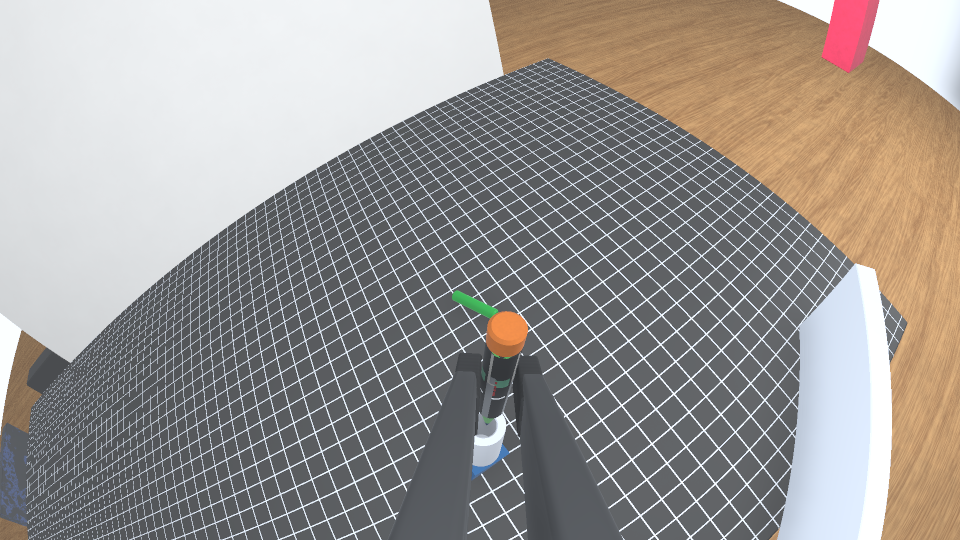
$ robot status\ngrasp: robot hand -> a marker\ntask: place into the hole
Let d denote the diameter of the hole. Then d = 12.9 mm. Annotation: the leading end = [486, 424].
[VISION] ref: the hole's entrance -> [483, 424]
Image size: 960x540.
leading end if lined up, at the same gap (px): [483, 423]

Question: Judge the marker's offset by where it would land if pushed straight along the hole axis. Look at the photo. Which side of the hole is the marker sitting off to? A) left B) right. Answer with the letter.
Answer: B

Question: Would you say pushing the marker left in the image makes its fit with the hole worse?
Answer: No

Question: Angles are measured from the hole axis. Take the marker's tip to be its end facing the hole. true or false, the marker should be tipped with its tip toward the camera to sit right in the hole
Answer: true
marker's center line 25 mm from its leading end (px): [490, 405]
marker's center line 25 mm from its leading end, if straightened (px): [489, 402]
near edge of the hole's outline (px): [481, 437]
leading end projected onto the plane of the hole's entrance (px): [486, 425]
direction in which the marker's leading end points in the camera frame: [-0.06, 0.66, 0.75]

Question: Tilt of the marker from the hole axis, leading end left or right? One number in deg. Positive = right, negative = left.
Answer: -2

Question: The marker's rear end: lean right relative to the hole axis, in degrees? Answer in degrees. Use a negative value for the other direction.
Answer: 2
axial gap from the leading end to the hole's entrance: 1 mm
